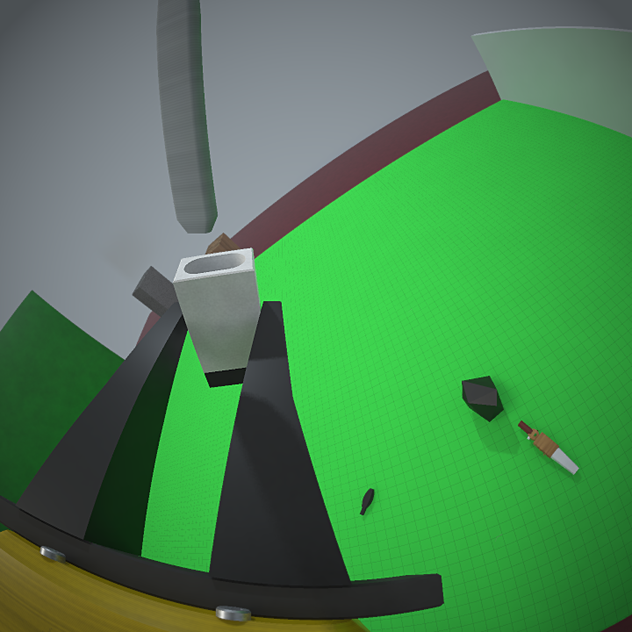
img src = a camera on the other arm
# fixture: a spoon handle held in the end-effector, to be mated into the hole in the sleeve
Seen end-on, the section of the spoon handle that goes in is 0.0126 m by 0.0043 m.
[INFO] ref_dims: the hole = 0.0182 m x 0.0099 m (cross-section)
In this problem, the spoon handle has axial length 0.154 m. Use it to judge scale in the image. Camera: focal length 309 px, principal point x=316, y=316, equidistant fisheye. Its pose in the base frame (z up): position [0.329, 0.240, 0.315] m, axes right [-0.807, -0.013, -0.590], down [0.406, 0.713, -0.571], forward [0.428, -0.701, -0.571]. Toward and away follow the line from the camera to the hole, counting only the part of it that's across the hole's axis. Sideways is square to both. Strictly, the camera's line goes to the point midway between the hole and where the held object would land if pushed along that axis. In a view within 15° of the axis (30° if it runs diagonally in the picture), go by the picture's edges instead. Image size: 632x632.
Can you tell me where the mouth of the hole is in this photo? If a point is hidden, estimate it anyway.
x=214, y=263
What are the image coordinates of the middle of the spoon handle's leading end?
x=199, y=231
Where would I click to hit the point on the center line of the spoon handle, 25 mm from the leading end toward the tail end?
x=185, y=137
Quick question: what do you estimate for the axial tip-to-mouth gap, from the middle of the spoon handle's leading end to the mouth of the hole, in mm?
11
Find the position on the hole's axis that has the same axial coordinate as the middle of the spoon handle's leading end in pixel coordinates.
x=207, y=226
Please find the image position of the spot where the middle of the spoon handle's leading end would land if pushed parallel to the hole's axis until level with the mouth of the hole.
x=207, y=268
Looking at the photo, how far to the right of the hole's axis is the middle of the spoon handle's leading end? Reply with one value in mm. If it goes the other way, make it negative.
-2
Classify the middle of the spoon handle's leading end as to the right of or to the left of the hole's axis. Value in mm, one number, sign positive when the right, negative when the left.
-2
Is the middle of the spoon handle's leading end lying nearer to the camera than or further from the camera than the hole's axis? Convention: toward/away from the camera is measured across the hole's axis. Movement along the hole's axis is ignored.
nearer
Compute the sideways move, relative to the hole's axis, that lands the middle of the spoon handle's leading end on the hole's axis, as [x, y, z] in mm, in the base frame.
[-0.8, -3.2, -1.1]
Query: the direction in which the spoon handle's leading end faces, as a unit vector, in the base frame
[0.55, 0.21, -0.81]
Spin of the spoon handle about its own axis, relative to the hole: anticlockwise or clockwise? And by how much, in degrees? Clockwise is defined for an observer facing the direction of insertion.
29 degrees clockwise
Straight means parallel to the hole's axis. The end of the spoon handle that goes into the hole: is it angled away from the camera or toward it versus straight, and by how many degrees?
Toward the camera, 4°
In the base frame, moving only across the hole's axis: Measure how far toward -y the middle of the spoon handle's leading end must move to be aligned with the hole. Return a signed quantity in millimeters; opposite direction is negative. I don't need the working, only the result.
3
